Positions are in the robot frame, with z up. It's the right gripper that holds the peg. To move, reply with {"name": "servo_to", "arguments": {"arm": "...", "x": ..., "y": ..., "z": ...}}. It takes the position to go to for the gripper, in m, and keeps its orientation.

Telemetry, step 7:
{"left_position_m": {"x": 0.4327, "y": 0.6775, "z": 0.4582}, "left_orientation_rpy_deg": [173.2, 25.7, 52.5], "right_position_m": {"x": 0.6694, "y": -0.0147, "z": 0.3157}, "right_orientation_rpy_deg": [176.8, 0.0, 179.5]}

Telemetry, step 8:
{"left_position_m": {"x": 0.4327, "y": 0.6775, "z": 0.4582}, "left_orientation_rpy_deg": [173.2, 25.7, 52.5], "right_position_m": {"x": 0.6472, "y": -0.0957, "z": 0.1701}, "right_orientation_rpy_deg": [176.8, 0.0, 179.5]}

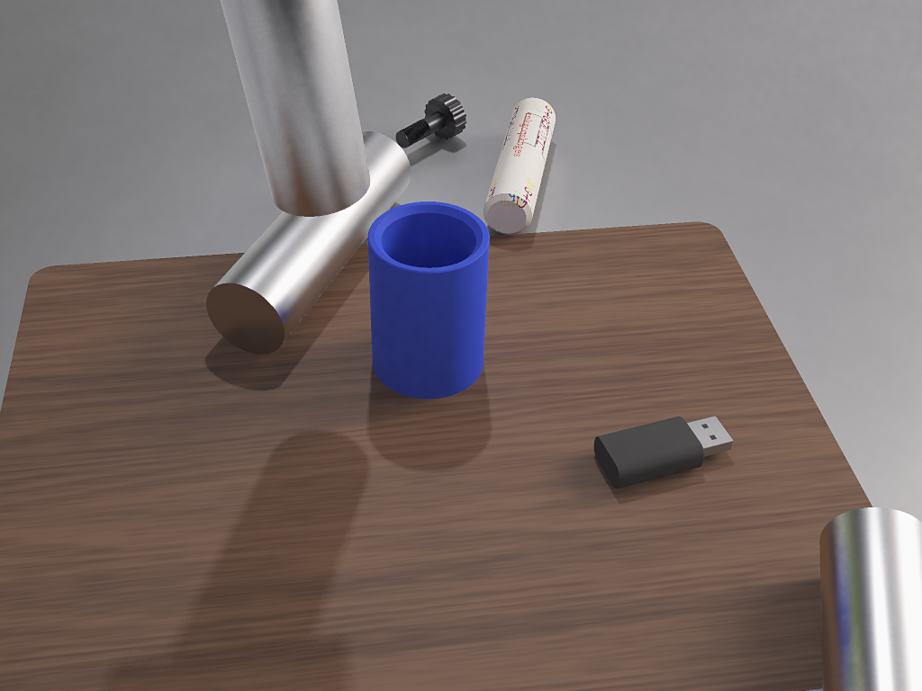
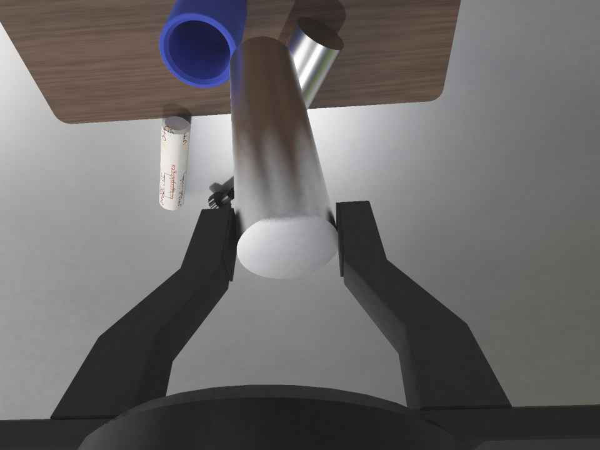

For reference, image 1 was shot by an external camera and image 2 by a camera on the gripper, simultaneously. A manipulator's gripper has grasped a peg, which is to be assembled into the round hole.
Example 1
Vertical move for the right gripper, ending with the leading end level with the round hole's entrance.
{"name": "servo_to", "arguments": {"arm": "right", "x": 0.6472, "y": -0.0957, "z": 0.1492}}
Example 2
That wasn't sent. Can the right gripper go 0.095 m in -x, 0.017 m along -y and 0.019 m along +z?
{"name": "servo_to", "arguments": {"arm": "right", "x": 0.5522, "y": -0.1127, "z": 0.1891}}
